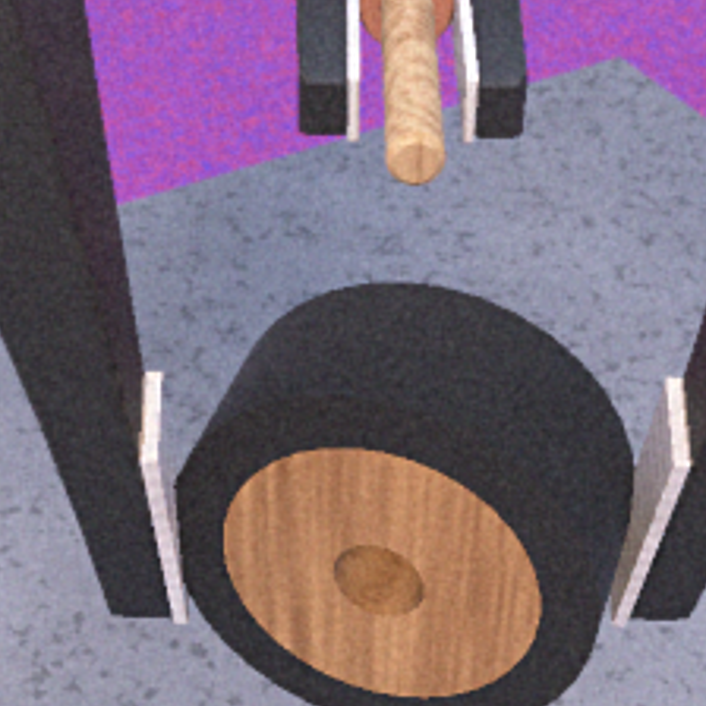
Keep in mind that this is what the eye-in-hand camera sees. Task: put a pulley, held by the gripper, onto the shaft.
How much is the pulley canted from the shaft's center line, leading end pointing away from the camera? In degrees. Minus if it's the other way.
+2
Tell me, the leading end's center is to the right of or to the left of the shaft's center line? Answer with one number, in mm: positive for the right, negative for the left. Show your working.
Leading end at [430, 460], shaft at [416, 163]
Gap along the axis ≈ 50.6 mm
Pushed straight on, it lands at [414, 175]
Its miss has a component of 2.1 px to the left
Scale that way ≈ 8.55 px/mm
Offset = 2.1 / 8.55 = 0.2 mm
So: -0.2
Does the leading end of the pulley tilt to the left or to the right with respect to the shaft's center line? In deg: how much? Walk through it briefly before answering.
Leading end at [430, 460]
10 mm back along its center line: [402, 526]
If it were straight, that would be at [434, 531]
The difference has a component of 32.3 px to the left
At about 10.78 px/mm, that's 32.3 / 10.78 = 3.0 mm
Its back end leans asin(3.0 / 10) = 17° that way, so its leading end points to the right
So: 17 degrees right
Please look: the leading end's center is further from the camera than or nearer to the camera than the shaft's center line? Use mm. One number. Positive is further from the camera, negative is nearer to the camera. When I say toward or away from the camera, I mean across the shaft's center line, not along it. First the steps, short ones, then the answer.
Leading end at [430, 460], shaft at [416, 163]
Gap along the axis ≈ 50.6 mm
Pushed straight on, it lands at [414, 175]
Its miss has a component of 12.1 px further from the camera
Scale that way ≈ 7.75 px/mm
Offset = 12.1 / 7.75 = 1.6 mm
So: +1.6
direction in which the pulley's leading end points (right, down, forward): [0.29, -0.72, 0.63]
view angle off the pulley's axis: 42 degrees
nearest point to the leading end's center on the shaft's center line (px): [432, 447]
